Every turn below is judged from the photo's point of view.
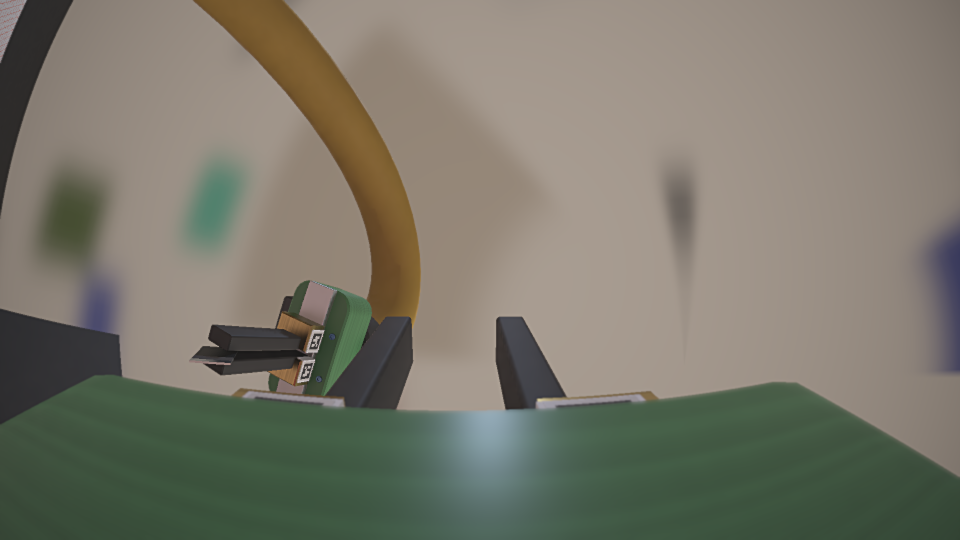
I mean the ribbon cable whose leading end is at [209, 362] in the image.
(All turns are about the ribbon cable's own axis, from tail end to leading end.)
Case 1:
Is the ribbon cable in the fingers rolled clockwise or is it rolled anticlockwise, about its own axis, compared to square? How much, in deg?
16.5 degrees anticlockwise
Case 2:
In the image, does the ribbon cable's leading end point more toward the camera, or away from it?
toward
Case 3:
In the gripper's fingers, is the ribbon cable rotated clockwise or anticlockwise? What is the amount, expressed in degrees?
16.5 degrees anticlockwise
